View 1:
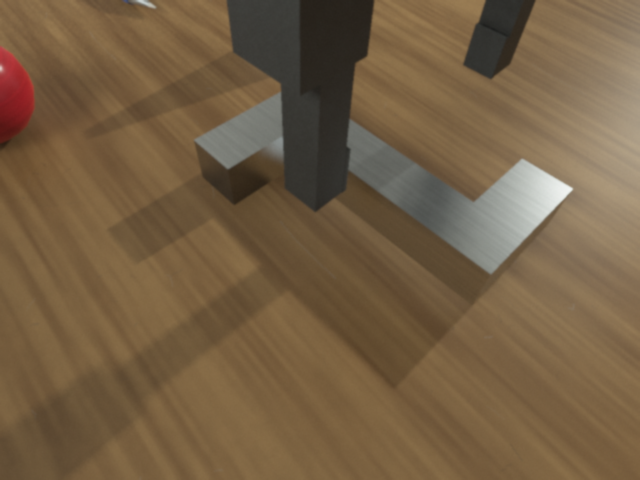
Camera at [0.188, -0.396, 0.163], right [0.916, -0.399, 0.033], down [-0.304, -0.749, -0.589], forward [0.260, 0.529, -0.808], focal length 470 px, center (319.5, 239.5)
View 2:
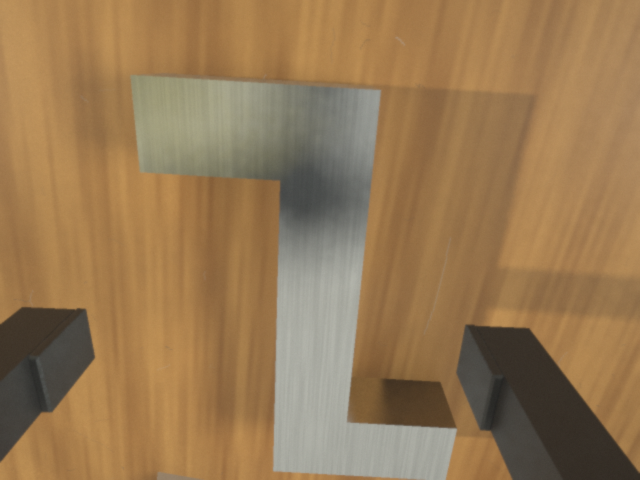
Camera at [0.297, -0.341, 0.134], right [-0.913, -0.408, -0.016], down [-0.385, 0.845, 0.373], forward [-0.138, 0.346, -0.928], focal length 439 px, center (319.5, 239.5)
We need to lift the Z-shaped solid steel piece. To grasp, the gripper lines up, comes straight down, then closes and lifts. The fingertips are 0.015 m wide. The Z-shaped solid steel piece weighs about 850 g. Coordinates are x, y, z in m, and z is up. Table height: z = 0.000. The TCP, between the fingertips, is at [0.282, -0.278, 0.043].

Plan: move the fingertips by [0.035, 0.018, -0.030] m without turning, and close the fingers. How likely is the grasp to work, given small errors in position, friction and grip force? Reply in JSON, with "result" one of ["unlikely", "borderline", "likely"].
{"result": "unlikely"}

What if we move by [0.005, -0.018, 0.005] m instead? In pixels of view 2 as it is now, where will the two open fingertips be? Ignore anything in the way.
[76, 272] and [489, 289]
